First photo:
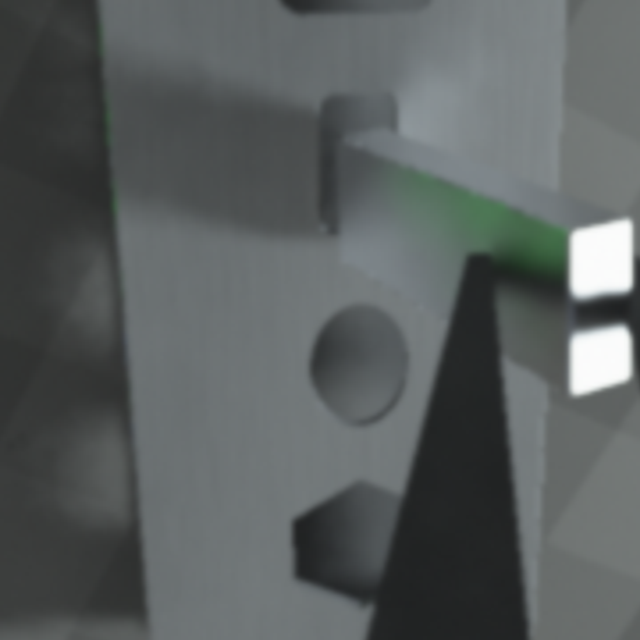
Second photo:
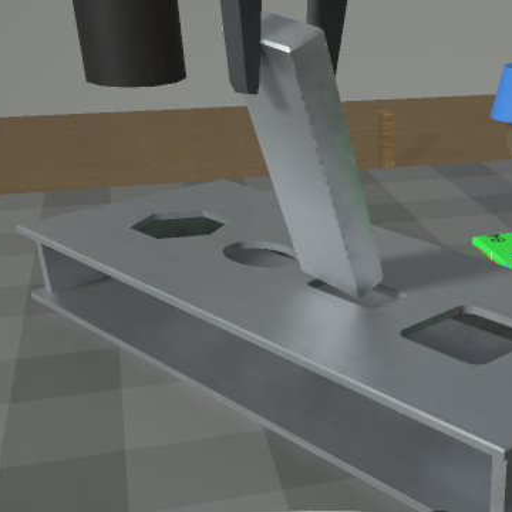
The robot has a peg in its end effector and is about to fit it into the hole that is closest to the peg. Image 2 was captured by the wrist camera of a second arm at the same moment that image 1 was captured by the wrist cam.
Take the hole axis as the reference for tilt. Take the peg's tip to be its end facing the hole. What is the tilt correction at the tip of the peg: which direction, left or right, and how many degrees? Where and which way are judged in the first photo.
Right, 22°
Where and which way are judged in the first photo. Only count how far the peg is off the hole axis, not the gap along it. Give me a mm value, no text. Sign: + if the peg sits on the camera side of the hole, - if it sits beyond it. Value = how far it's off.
-4
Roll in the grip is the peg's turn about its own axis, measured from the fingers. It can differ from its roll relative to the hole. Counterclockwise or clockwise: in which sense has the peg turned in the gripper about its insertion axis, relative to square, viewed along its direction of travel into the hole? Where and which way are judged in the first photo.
Counterclockwise
